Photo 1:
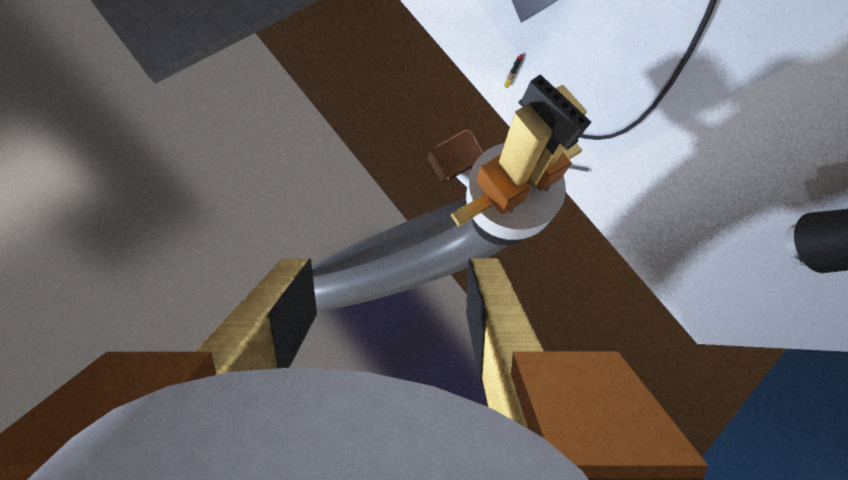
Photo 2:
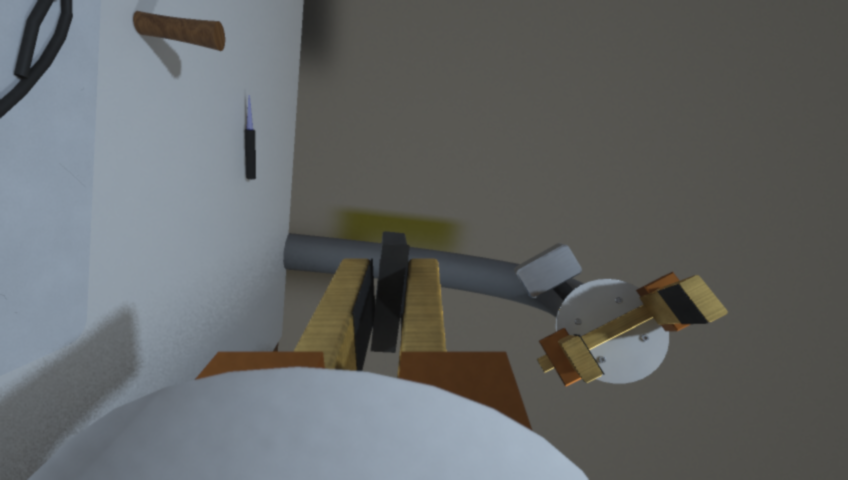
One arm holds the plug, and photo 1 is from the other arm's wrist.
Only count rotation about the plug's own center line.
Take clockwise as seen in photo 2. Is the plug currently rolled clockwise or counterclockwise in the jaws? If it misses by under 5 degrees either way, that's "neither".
clockwise

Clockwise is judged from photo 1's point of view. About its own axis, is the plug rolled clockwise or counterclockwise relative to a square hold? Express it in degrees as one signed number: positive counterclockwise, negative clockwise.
+8
